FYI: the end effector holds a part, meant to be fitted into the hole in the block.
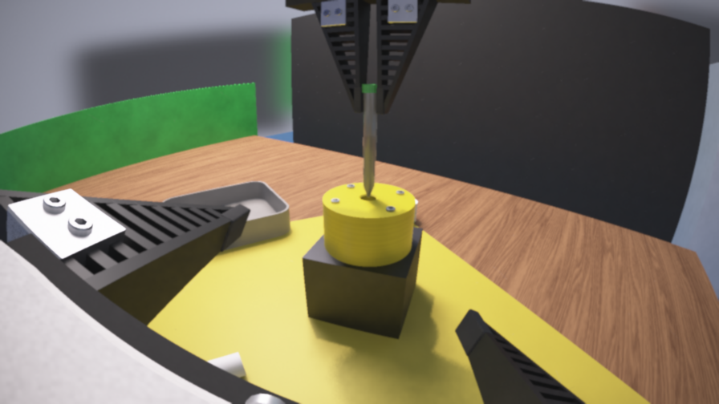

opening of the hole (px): (368, 197)
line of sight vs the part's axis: 68°

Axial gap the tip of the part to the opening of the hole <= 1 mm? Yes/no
yes
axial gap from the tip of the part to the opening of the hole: 0.2 mm
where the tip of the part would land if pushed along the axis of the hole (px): (368, 197)
